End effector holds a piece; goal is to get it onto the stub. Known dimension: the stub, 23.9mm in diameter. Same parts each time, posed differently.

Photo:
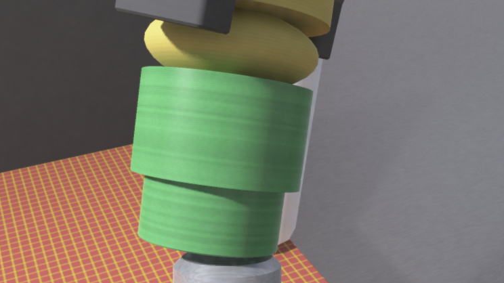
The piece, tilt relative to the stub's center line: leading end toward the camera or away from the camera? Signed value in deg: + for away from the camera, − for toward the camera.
-1
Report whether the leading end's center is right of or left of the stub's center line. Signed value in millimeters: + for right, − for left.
-4.3

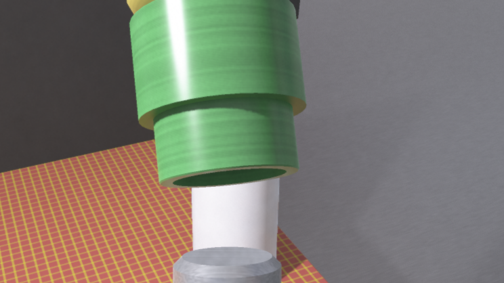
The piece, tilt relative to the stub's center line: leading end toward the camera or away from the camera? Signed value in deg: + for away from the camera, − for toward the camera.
-12
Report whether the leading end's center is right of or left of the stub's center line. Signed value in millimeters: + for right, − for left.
0.7

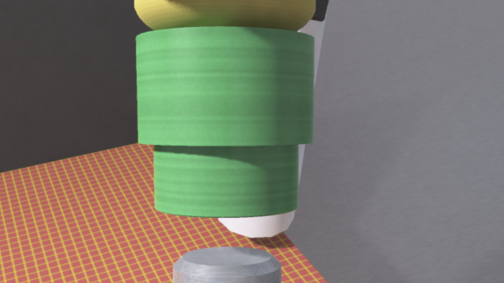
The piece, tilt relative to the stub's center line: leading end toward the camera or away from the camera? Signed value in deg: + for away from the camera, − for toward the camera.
0
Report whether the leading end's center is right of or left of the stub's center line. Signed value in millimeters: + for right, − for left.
0.0

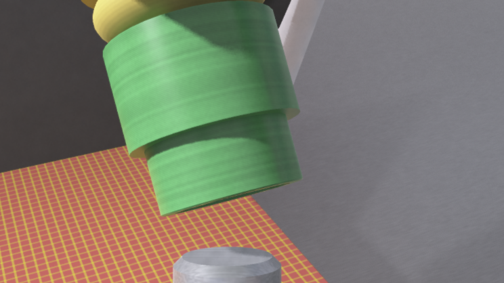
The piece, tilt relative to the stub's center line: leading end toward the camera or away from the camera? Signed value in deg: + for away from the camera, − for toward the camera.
-9
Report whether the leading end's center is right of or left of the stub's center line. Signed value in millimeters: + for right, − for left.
1.3

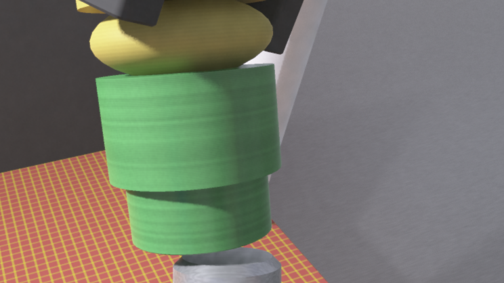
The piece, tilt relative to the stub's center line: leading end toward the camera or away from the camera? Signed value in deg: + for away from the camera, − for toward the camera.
6
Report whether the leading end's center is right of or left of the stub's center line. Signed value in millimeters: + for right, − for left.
-5.4

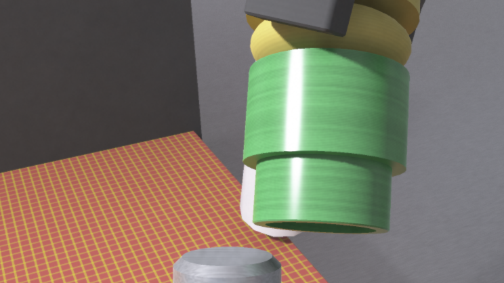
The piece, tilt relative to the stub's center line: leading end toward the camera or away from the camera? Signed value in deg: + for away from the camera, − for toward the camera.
-14
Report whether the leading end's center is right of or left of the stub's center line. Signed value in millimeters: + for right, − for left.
20.9
